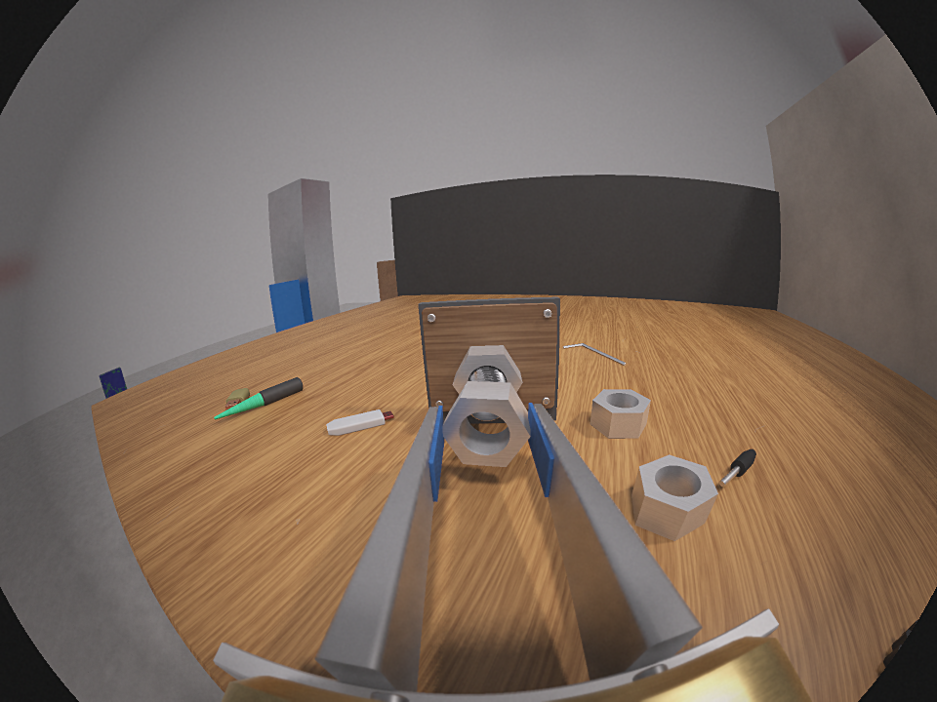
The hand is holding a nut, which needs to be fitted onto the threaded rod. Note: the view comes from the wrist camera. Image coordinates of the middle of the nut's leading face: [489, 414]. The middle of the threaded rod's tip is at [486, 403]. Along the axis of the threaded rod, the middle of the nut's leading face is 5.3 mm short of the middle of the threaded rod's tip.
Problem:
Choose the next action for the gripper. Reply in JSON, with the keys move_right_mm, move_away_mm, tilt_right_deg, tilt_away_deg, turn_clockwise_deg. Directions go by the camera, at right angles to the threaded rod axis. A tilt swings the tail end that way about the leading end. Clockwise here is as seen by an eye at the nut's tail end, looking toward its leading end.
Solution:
{"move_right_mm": -1.3, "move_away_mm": -2.8, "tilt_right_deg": 6, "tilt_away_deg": -1, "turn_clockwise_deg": 0}
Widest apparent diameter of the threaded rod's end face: 39 px
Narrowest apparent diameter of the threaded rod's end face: 35 px
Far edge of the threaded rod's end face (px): [486, 420]
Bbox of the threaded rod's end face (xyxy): [466, 385, 506, 420]
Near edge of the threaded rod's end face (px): [487, 385]
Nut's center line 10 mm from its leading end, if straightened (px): [488, 425]
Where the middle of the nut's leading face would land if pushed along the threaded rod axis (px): [489, 409]
